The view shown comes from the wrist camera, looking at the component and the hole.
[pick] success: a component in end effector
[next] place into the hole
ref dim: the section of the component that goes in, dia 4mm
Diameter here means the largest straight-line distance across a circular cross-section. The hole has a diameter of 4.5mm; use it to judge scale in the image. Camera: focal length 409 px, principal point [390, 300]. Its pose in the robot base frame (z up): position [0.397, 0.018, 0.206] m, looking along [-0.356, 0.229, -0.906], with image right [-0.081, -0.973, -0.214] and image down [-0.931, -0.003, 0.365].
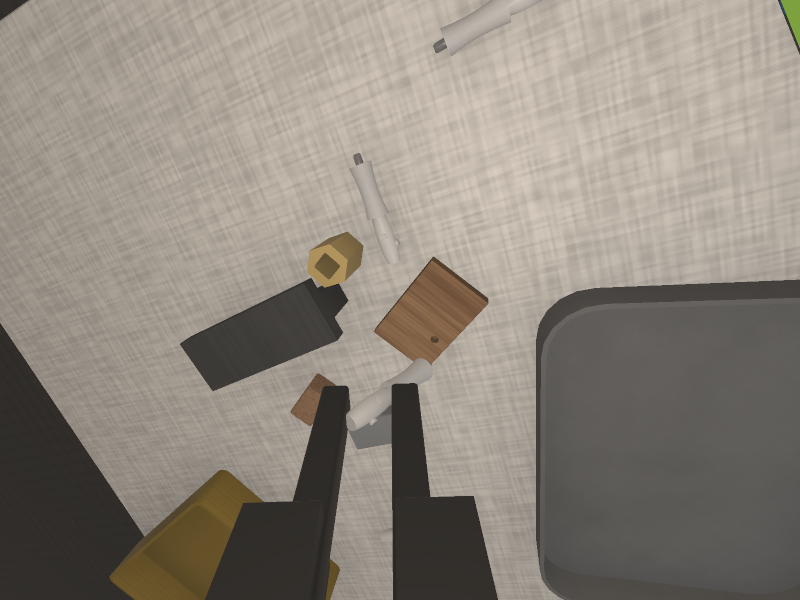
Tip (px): [429, 364]
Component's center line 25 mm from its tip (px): [398, 387]
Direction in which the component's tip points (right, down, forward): [0.62, -0.29, 0.73]
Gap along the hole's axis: 24.4 mm
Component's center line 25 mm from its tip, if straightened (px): [421, 393]
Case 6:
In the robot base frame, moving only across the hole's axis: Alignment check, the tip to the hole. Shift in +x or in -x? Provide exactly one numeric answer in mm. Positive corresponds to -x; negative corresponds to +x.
-1.4
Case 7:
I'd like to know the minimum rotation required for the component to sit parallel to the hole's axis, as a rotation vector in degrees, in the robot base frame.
[26, -2, 0]
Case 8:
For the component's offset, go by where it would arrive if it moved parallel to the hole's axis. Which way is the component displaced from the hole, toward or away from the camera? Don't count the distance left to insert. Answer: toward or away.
away
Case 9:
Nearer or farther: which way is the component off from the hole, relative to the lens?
Farther
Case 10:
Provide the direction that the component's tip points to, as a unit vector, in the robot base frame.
[-0.03, -0.44, -0.90]
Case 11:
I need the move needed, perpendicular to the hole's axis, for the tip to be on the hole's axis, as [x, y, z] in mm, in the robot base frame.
[1.4, 0.0, 0.0]
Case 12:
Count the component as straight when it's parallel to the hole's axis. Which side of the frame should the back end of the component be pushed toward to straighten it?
Right
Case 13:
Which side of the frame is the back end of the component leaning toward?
Left
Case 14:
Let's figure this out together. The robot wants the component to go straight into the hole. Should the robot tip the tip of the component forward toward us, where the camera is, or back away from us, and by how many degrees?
Back away from us, 5 degrees.
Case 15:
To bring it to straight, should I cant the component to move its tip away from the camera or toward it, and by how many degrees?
Tip away from the camera, 5°
